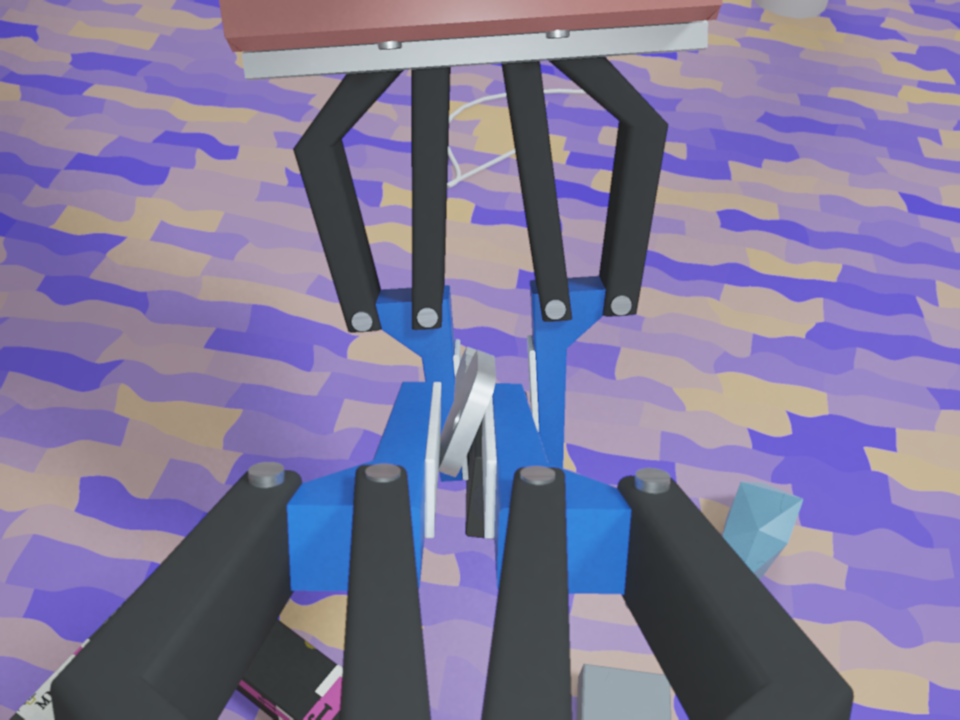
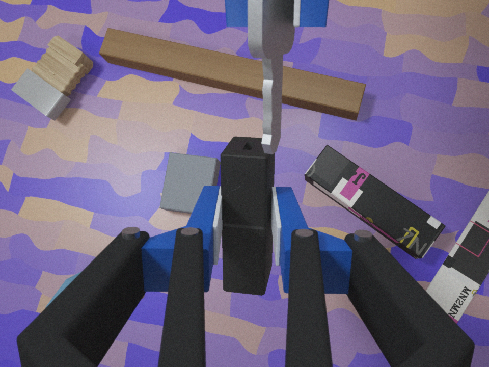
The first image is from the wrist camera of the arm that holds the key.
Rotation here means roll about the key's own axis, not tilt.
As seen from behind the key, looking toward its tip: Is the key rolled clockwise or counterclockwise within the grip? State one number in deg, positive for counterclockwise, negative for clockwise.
-20.5
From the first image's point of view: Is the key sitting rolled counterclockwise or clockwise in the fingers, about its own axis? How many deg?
20.5° clockwise
